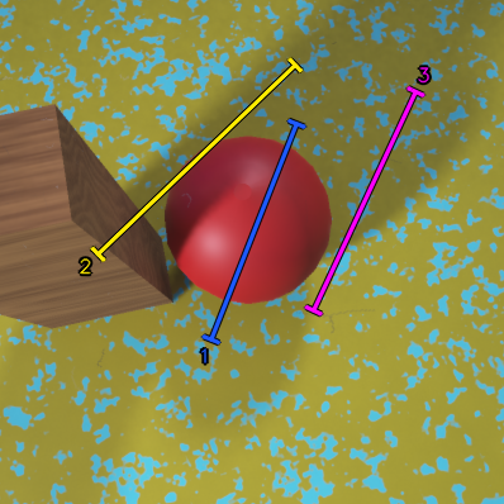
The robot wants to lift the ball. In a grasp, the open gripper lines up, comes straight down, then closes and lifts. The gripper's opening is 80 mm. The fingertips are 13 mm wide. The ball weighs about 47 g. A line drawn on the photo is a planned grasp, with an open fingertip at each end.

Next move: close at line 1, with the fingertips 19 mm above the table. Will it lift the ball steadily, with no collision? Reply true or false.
true
